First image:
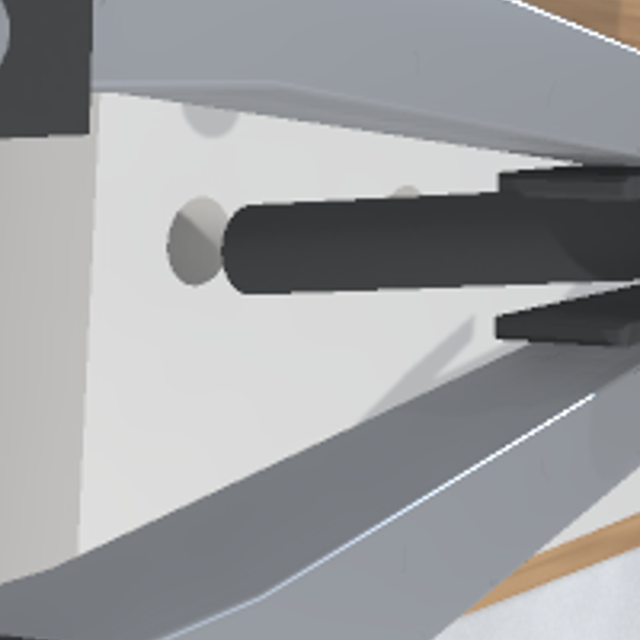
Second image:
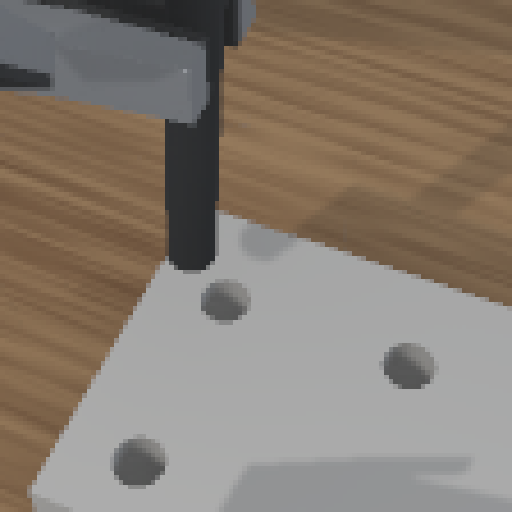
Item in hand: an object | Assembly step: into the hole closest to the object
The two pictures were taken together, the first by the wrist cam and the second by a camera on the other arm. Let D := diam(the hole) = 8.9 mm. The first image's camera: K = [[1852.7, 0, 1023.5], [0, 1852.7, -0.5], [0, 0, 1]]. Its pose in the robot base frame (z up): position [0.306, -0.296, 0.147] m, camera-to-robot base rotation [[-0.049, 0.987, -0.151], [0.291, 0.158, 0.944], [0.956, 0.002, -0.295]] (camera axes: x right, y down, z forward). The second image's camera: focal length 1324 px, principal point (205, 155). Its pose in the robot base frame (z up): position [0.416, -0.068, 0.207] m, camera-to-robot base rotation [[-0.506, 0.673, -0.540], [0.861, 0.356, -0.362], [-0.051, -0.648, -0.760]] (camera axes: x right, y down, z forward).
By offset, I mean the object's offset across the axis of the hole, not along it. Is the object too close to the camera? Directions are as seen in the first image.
Yes.
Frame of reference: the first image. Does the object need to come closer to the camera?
No.
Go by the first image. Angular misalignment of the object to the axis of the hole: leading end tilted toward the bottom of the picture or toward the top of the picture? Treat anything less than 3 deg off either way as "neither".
down
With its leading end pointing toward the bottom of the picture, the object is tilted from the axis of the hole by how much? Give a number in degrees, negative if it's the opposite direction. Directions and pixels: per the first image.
5
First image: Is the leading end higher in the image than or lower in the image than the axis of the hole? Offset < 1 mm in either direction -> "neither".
neither
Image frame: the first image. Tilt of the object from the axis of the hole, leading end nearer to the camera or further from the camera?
nearer
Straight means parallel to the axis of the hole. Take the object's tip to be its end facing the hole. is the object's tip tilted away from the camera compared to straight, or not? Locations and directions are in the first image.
no
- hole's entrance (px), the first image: (199, 241)
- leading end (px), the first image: (251, 249)
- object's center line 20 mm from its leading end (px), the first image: (436, 241)
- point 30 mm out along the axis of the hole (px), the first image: (457, 253)
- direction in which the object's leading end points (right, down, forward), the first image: [-0.96, 0.07, 0.25]
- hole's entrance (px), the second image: (225, 300)
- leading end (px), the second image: (191, 252)
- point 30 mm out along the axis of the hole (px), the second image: (217, 193)
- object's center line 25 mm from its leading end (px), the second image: (192, 151)
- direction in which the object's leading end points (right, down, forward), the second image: [-0.02, 0.69, 0.72]
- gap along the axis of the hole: 11 mm
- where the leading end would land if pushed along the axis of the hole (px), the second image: (195, 289)
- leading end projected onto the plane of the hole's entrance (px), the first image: (156, 244)
